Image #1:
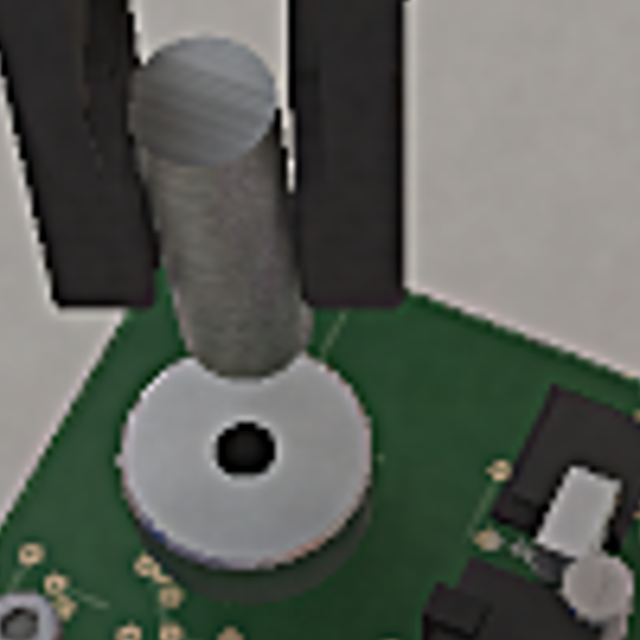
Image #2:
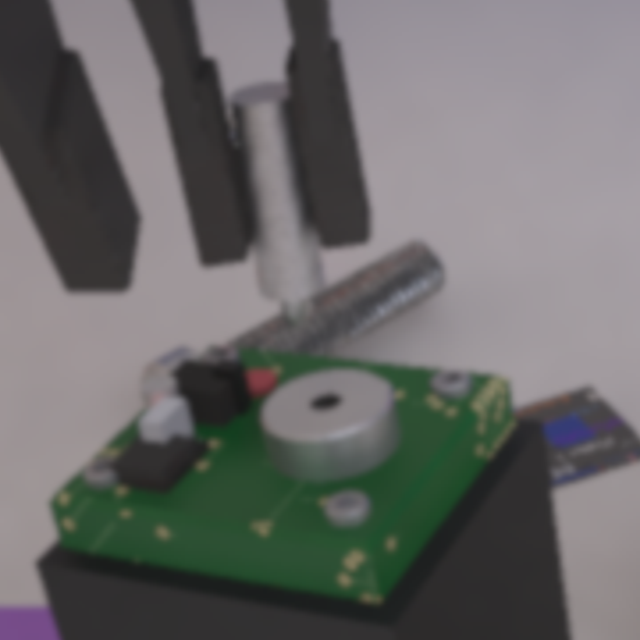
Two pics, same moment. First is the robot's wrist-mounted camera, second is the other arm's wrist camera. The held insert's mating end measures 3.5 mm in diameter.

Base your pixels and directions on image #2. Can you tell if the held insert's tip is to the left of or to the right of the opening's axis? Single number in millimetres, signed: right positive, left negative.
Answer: -1.5
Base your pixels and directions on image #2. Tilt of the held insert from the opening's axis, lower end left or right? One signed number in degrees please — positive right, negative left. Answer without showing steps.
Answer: -2
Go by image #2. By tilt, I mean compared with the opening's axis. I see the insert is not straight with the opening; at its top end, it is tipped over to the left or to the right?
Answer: It is tipped to the right.
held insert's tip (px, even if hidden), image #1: (255, 360)
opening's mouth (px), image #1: (245, 450)
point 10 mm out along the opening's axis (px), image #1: (233, 376)
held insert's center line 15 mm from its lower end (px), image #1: (229, 238)
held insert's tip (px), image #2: (298, 325)
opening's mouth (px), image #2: (326, 402)
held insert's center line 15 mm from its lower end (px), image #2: (280, 207)
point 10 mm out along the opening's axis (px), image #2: (312, 329)
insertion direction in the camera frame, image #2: [0.09, 0.86, 0.50]
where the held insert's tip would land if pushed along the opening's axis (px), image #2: (314, 405)
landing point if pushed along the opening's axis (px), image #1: (267, 442)
